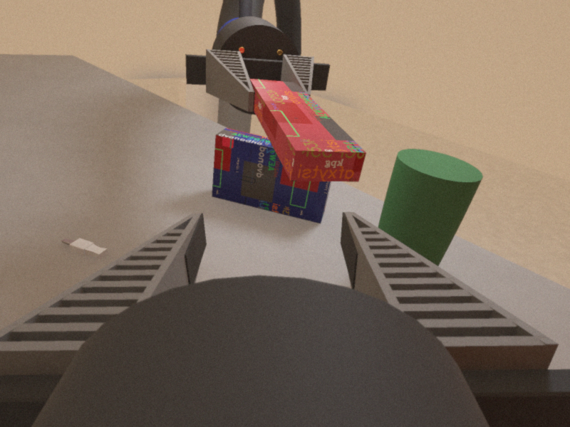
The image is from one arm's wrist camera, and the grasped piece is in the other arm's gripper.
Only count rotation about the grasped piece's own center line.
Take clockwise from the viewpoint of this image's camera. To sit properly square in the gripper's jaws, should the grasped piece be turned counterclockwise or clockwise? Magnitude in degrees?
Counterclockwise, 1.6°
